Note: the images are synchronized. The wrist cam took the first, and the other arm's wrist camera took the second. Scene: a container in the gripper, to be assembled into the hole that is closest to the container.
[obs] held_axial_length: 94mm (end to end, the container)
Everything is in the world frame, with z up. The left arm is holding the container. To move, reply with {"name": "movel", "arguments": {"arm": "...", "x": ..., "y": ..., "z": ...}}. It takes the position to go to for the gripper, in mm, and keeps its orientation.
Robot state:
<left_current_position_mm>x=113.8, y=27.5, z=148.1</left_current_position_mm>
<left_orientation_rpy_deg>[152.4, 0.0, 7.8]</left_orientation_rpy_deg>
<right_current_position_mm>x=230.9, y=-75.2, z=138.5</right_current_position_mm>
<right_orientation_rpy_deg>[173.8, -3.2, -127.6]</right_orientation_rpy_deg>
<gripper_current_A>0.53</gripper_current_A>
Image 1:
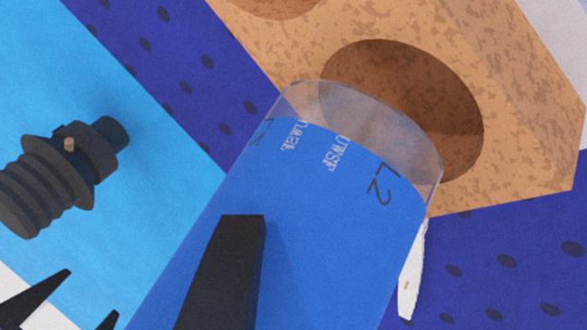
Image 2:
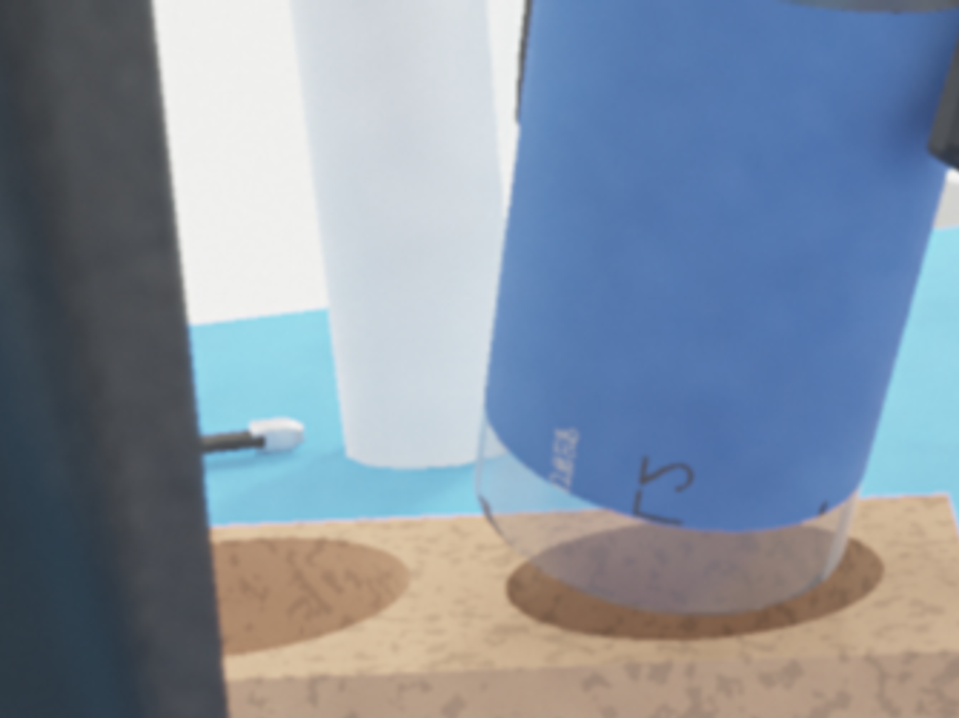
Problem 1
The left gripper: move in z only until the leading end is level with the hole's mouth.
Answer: {"name": "movel", "arguments": {"arm": "left", "x": 113.8, "y": 27.5, "z": 139.7}}
